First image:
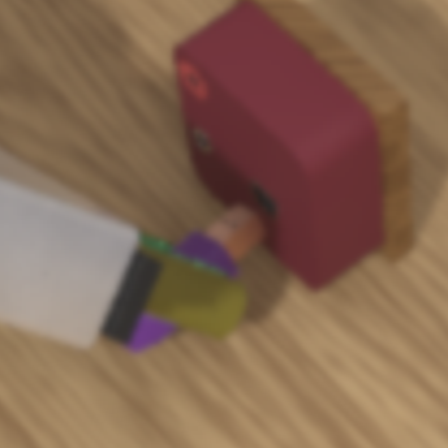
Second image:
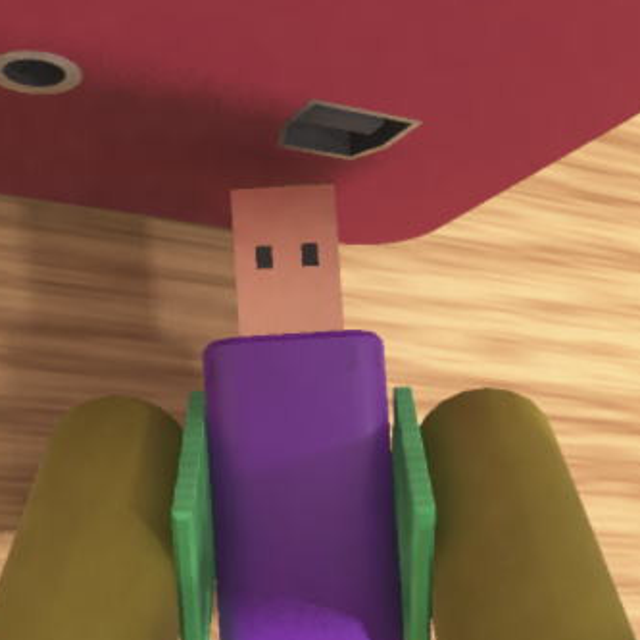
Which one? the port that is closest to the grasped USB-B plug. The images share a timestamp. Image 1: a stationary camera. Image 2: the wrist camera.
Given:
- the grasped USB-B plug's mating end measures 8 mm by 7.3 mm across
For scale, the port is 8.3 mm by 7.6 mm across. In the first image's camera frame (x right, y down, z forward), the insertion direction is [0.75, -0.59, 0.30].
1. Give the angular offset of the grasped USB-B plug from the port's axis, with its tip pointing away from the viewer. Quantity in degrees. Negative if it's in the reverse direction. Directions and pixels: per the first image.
0
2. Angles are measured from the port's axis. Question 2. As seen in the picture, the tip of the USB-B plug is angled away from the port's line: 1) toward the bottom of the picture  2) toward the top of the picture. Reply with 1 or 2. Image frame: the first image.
2
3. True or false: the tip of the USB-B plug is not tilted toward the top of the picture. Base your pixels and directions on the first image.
False
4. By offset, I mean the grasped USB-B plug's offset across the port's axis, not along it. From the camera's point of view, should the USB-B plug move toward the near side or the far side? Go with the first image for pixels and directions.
Toward the near side.
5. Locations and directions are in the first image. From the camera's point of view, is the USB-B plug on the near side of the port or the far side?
The far side.
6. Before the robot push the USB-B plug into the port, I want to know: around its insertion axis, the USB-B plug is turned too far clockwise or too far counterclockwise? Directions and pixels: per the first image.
Too far counterclockwise
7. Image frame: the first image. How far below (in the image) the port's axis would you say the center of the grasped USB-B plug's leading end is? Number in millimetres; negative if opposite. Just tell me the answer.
2.3
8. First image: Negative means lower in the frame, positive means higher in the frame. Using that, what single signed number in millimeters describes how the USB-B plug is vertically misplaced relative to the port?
-2.3 mm
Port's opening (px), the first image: (265, 200)
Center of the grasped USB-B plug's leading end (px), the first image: (253, 220)
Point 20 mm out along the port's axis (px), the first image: (199, 247)
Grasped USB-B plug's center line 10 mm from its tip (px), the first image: (223, 246)
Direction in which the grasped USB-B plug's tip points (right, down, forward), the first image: [0.70, -0.66, 0.29]
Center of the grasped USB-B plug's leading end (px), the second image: (282, 197)
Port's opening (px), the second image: (340, 132)
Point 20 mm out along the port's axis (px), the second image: (347, 389)
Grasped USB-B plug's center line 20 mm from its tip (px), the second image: (299, 446)
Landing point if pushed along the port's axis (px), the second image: (282, 161)
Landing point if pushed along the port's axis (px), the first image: (263, 213)
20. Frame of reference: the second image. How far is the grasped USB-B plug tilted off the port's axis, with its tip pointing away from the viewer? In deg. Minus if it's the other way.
-4
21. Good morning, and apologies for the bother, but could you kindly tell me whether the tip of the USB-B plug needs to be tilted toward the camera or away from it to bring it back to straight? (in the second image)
Away
